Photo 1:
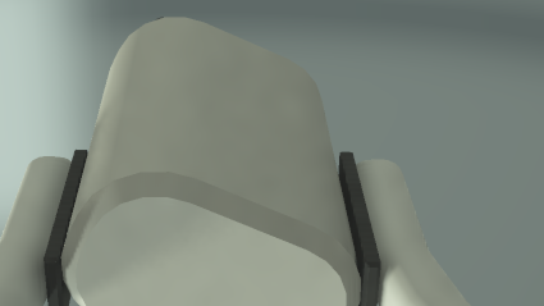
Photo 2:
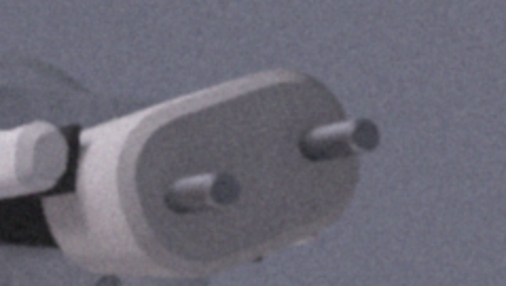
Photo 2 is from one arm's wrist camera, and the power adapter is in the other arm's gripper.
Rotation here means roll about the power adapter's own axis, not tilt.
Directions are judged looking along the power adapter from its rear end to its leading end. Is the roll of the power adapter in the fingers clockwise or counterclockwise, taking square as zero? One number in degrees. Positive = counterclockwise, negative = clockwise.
-25.2
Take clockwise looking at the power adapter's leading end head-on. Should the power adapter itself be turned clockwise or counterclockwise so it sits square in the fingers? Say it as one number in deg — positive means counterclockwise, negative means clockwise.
-25.2
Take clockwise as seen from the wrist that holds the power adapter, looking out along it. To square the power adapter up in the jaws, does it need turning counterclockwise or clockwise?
Counterclockwise
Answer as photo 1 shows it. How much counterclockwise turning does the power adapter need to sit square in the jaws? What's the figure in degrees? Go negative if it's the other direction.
25.2
